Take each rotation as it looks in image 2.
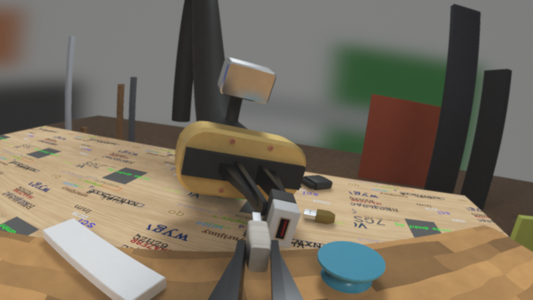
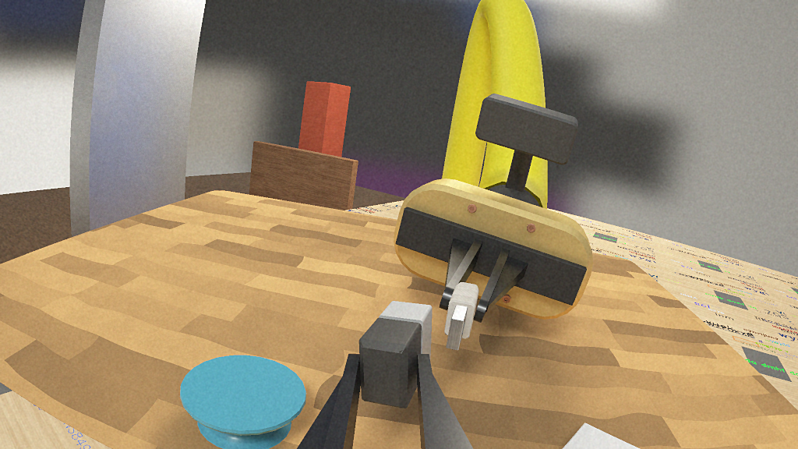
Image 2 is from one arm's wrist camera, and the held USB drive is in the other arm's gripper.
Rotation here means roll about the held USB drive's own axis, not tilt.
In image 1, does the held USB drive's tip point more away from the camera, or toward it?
away
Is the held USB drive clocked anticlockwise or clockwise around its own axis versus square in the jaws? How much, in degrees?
anticlockwise, 8°
